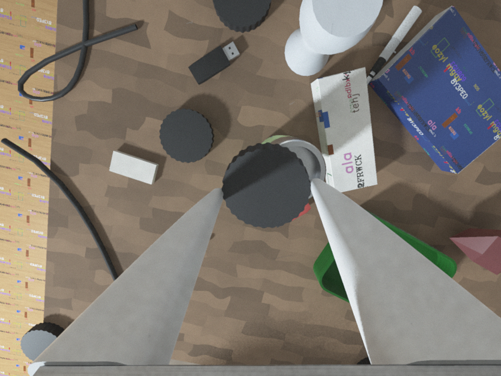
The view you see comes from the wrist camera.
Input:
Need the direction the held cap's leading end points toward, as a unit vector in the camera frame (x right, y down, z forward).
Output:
[0.07, -0.44, 0.89]
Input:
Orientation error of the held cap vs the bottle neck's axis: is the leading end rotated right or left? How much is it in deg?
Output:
4° right
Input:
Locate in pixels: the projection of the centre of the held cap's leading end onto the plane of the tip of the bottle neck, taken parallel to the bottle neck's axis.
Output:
x=264, y=178
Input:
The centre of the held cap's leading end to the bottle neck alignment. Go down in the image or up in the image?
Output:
up
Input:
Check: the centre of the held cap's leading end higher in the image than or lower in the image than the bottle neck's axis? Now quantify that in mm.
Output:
4 mm lower
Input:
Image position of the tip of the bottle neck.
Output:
x=294, y=172
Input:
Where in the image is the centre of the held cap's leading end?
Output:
x=265, y=182
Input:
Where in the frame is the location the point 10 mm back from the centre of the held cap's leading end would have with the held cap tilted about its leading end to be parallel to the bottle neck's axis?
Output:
x=267, y=186
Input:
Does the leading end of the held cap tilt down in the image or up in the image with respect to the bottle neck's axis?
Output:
up
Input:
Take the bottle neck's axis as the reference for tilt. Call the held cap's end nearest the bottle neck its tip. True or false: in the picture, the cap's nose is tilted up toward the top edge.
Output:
True
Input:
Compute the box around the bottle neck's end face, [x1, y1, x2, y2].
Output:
[263, 141, 325, 202]
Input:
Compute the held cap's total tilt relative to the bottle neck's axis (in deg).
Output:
13
